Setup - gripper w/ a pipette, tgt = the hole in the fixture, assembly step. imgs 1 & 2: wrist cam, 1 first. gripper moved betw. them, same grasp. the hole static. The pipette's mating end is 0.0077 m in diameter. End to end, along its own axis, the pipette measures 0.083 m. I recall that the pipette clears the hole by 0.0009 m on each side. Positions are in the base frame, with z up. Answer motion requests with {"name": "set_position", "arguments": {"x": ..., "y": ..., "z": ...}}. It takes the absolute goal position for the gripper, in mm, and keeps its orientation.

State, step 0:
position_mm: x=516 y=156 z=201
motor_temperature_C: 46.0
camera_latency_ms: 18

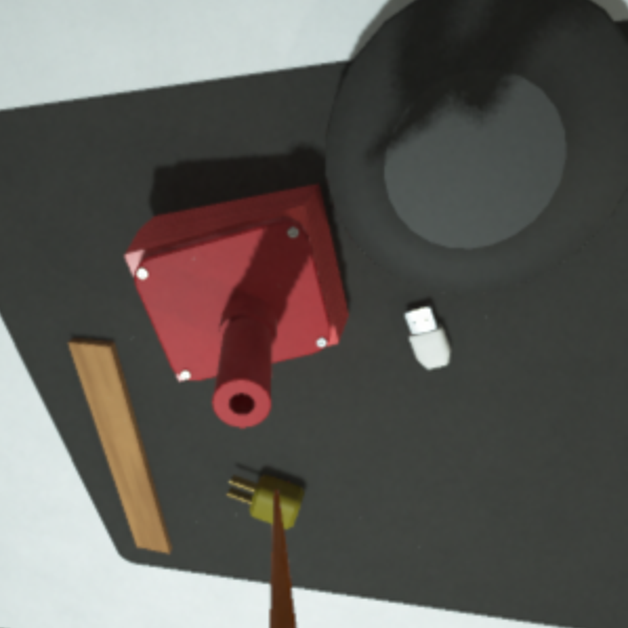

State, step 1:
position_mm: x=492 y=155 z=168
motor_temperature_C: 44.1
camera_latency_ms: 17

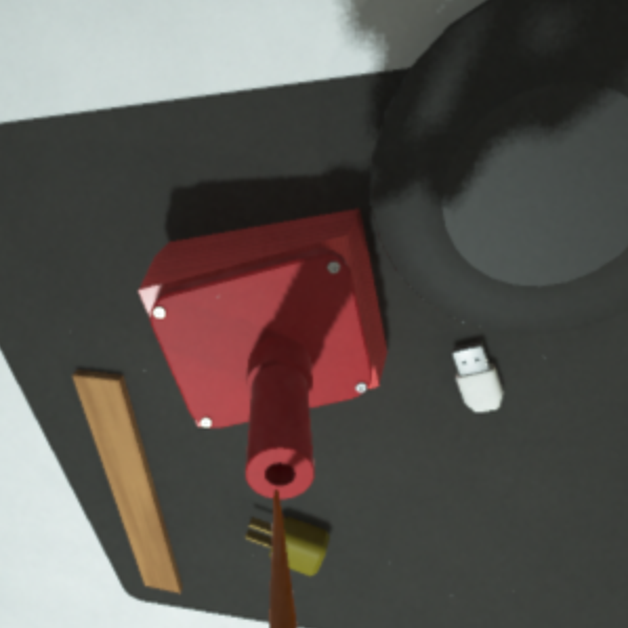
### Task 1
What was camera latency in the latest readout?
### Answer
17 ms
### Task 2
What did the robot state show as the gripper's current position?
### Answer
x=492 y=155 z=168
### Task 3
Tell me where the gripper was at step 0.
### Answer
x=516 y=156 z=201
